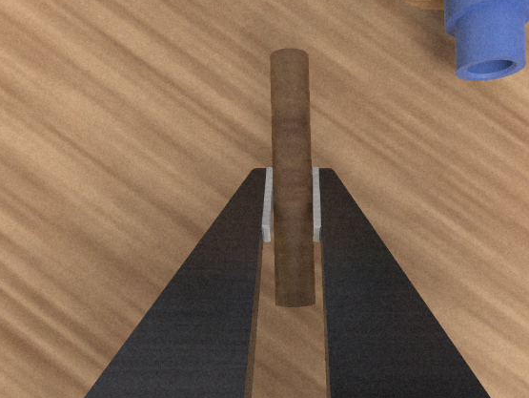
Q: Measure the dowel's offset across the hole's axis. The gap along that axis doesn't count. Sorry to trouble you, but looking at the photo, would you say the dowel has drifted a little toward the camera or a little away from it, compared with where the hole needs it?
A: toward

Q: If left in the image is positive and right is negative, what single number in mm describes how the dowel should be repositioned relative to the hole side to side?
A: -39 mm

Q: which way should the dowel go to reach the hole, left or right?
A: right

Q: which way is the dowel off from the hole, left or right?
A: left
